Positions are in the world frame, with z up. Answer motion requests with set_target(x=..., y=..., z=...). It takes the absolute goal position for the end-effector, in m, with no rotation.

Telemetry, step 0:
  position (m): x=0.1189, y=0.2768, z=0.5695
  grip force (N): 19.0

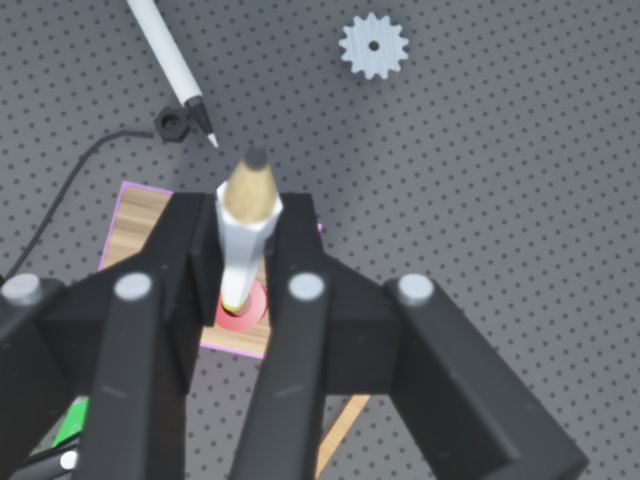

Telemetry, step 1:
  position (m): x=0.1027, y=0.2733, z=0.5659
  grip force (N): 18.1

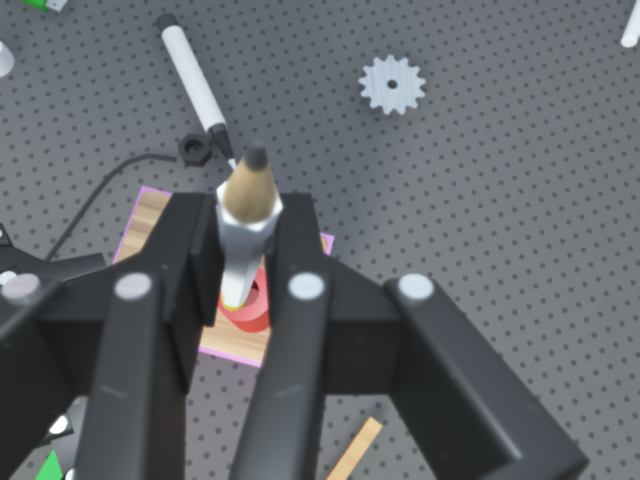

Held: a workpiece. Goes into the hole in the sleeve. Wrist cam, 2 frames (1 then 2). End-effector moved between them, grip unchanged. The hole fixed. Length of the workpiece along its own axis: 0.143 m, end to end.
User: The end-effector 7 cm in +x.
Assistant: set_target(x=0.1727, y=0.2733, z=0.5659)
